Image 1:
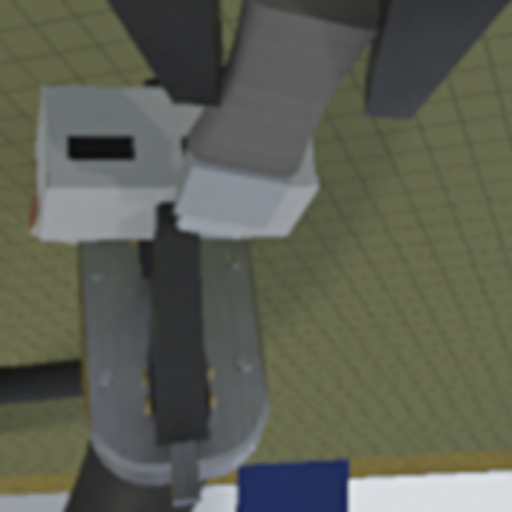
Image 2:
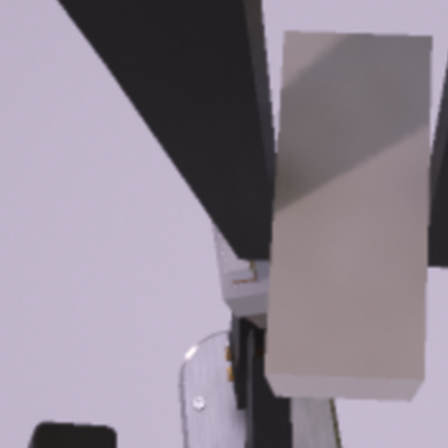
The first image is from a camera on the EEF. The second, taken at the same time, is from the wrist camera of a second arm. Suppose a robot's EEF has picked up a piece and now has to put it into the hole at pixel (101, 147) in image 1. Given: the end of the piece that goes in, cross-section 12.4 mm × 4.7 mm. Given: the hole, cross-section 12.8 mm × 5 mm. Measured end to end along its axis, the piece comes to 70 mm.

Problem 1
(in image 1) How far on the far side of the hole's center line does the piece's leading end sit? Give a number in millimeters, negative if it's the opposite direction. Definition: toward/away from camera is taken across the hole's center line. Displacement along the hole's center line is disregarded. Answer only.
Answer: -10.8
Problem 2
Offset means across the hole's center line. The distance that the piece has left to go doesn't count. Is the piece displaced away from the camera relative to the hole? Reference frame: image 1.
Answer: No
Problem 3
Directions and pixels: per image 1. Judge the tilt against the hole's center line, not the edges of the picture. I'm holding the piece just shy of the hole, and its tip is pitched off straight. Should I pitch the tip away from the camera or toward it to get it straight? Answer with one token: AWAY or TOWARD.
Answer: AWAY
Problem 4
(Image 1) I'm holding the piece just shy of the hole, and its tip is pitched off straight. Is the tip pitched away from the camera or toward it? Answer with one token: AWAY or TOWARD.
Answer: TOWARD
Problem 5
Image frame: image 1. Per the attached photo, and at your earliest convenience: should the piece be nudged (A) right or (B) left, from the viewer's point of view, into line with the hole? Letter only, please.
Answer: B
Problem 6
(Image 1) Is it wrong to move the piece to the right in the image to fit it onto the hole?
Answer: Yes
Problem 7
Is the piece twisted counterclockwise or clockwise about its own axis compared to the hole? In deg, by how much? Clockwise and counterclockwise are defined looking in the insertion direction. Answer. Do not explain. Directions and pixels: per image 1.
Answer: Clockwise, 12°
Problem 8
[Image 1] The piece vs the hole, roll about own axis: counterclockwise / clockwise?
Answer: Clockwise
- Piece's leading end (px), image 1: (209, 223)
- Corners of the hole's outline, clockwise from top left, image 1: (67, 136), (132, 136), (134, 158), (69, 158)
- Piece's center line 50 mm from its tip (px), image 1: (278, 80)
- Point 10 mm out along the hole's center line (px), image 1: (106, 123)
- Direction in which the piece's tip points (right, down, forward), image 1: [-0.28, 0.46, 0.85]
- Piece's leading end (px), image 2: (233, 239)
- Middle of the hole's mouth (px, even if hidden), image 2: (330, 337)
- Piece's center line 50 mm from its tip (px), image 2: (266, 298)
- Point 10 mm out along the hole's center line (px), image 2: (331, 348)
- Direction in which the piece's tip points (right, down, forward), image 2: [-0.05, -0.18, -0.98]
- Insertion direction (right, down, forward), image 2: [-0.01, -0.20, -0.98]
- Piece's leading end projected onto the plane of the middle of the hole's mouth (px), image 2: (230, 230)
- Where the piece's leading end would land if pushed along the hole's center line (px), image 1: (204, 234)
